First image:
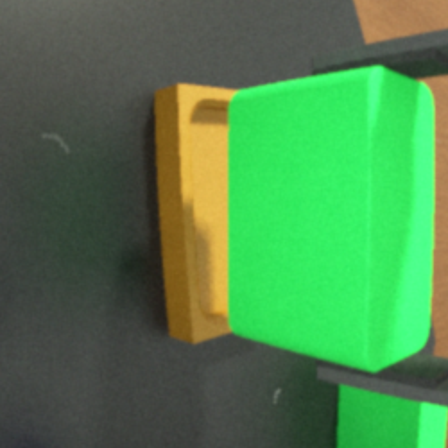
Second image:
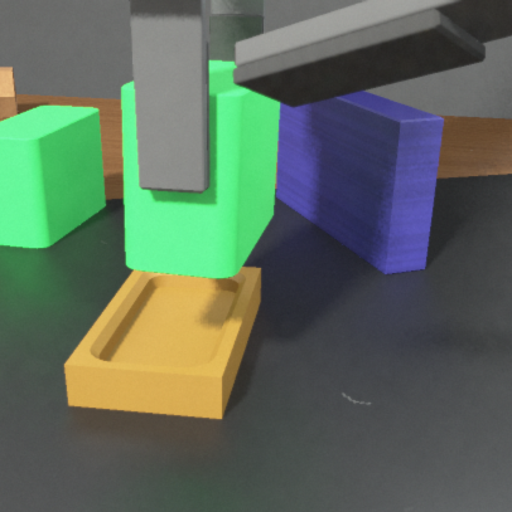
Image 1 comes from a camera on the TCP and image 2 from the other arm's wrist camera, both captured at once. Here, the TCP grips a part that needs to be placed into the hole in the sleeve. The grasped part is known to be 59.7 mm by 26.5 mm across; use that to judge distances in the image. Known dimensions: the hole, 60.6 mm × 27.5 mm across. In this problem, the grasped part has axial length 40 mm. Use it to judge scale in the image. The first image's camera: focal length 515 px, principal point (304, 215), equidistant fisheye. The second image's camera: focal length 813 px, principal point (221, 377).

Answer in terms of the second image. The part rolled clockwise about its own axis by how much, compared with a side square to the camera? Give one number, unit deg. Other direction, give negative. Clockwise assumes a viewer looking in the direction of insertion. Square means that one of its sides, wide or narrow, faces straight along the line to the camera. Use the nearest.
13
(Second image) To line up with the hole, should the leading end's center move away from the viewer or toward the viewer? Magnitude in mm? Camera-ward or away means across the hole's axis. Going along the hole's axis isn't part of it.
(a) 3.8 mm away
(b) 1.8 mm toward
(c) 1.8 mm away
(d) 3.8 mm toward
c
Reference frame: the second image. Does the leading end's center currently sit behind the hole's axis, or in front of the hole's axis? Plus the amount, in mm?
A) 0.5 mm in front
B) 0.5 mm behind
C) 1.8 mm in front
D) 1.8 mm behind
C
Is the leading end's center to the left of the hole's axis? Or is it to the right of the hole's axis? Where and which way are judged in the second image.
Right
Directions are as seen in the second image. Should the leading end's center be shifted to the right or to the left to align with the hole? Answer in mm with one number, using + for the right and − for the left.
-8.8
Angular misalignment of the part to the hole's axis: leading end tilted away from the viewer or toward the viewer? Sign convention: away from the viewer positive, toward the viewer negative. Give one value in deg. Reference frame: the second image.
-1
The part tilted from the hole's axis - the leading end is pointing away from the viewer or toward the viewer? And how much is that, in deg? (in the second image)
1° toward
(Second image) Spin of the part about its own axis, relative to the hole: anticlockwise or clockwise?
Clockwise
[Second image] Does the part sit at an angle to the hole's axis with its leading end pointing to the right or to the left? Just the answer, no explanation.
Left
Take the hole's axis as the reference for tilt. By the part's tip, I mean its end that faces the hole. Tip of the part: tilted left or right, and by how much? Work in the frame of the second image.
Left by 2°
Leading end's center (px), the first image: (266, 213)
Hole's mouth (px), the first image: (235, 210)
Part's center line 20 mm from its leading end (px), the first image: (329, 216)
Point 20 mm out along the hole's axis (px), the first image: (286, 210)
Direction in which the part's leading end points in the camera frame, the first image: [-0.76, -0.04, 0.65]
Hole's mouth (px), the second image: (175, 310)
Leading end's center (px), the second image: (206, 237)
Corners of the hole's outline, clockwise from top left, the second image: (153, 267), (241, 273), (203, 365), (92, 356)
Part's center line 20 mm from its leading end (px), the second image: (208, 159)
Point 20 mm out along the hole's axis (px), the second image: (172, 239)
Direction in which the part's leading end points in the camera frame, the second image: [-0.03, 0.89, 0.46]
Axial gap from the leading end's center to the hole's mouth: 21.1 mm
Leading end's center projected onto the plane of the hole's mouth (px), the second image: (207, 312)
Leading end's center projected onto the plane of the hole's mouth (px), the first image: (211, 213)
